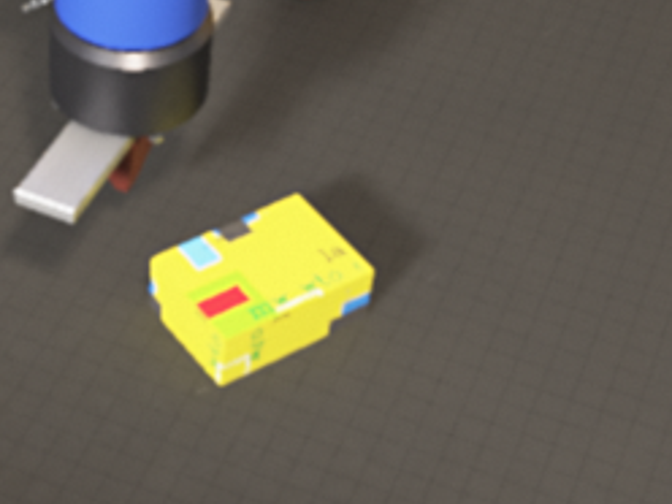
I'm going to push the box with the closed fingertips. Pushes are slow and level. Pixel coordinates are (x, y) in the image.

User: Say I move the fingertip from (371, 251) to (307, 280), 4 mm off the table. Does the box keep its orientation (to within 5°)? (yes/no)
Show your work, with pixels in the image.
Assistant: In the image, it goes mostly left.
The center of mass is at (259, 287). Projected to the push's height, it's at (258, 302).
The push's line passes through the center of mass.
Pushing left, through the center of mass, slides it with almost no turn.
Answer: yes
